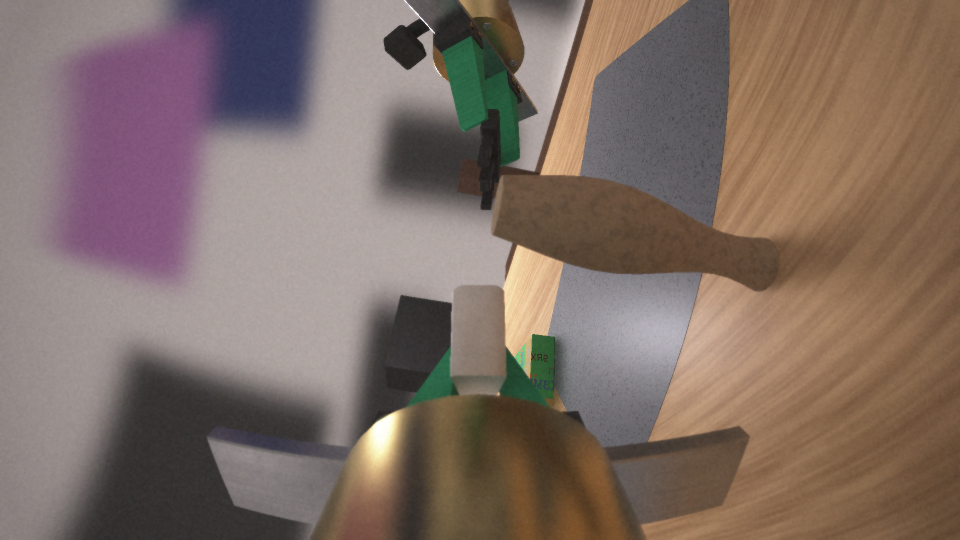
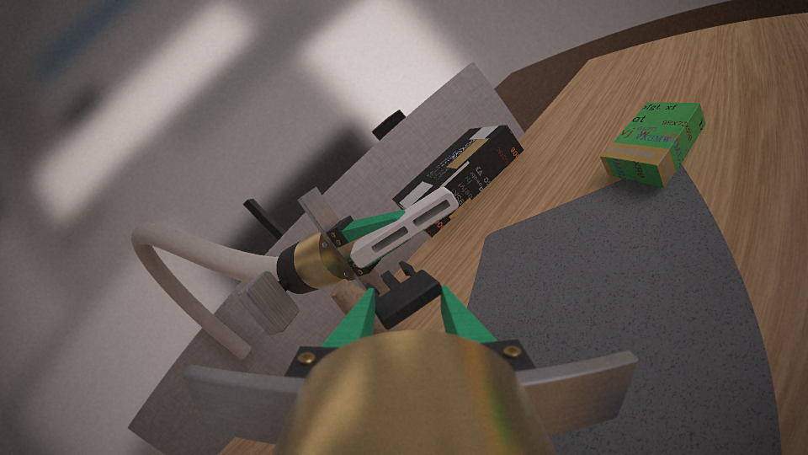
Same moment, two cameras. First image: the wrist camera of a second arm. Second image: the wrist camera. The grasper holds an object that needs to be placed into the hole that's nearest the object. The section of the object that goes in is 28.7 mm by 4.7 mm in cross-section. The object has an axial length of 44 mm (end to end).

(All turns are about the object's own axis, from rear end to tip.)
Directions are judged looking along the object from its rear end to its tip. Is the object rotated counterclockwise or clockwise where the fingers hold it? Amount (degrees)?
counterclockwise, 26.7°
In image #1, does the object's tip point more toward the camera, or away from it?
toward
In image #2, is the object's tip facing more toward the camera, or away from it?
away
